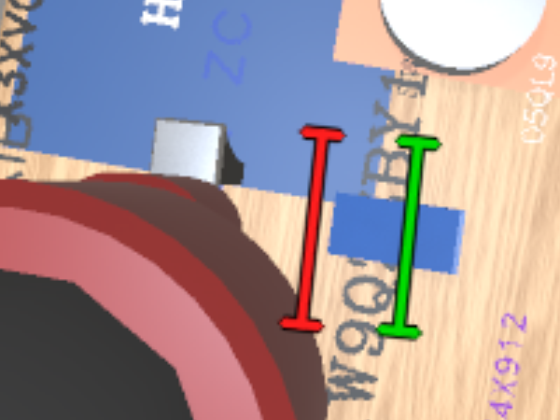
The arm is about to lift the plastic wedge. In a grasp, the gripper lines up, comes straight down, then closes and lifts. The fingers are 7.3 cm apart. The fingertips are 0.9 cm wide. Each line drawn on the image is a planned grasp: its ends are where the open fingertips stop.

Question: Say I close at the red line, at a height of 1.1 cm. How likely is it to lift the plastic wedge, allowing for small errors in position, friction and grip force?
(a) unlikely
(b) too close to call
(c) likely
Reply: a
